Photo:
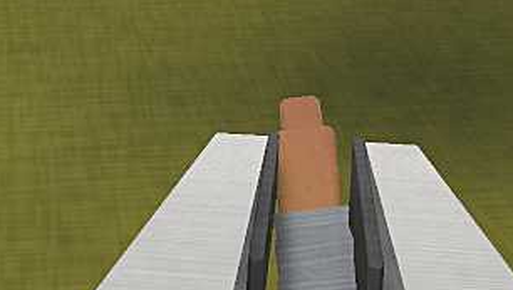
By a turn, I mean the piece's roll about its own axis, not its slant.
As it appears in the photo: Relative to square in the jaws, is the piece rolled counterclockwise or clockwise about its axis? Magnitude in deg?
Counterclockwise, 9°
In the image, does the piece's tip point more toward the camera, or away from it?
Away
